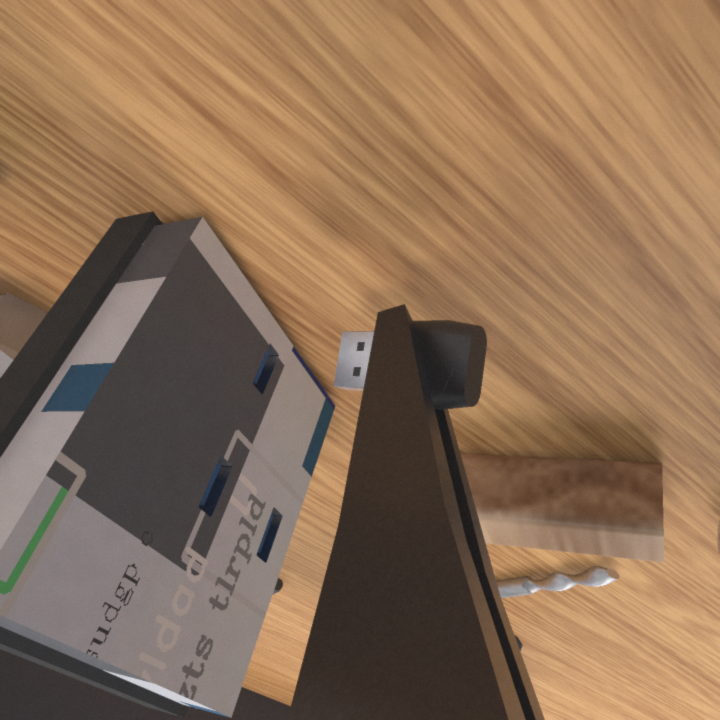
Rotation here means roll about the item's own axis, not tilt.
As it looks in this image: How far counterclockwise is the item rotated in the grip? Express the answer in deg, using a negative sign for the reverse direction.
27

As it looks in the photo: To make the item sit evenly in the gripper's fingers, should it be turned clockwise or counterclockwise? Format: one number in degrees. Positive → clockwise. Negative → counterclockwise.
27
